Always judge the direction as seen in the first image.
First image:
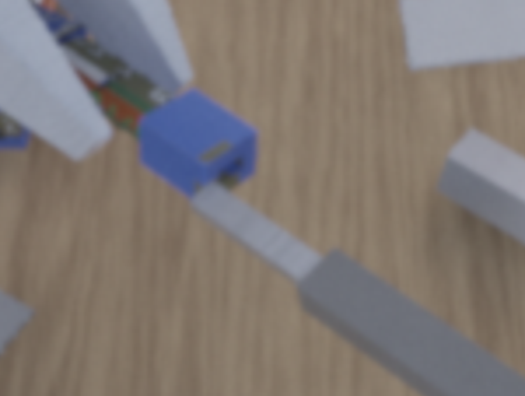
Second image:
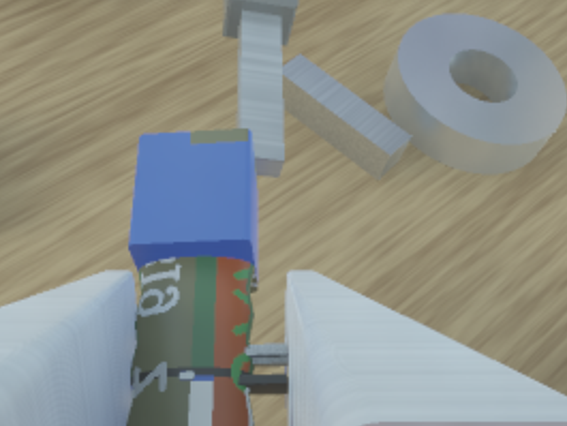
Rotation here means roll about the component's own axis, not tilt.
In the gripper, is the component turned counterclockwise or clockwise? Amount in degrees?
5° clockwise

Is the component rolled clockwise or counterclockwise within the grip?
Clockwise
